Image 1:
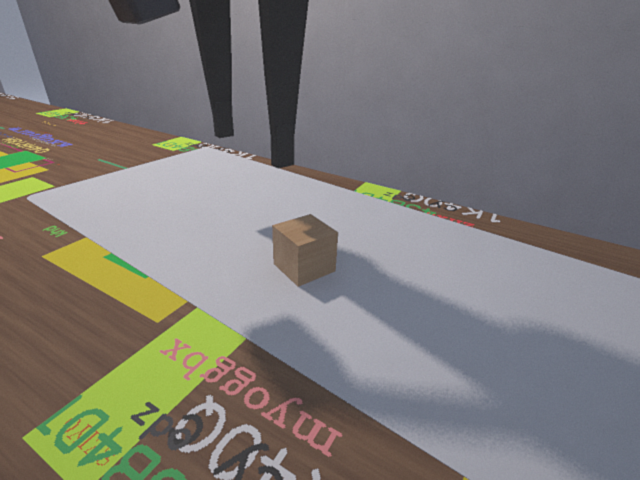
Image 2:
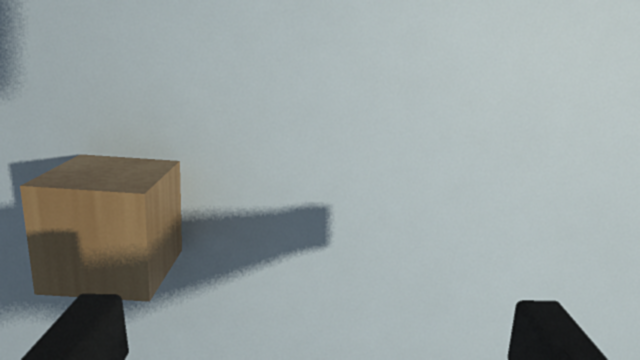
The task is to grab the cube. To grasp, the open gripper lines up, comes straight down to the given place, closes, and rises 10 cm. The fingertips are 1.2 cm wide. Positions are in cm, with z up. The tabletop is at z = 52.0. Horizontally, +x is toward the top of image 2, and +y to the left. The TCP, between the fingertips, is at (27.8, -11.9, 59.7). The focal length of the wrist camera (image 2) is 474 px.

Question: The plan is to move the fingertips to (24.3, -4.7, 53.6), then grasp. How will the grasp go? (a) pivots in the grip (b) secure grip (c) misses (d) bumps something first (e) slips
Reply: c

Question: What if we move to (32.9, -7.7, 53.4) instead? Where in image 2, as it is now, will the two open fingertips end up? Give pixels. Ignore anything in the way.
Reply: (50, 53) and (316, 57)

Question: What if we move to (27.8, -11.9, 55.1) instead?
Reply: (186, 234) and (453, 237)
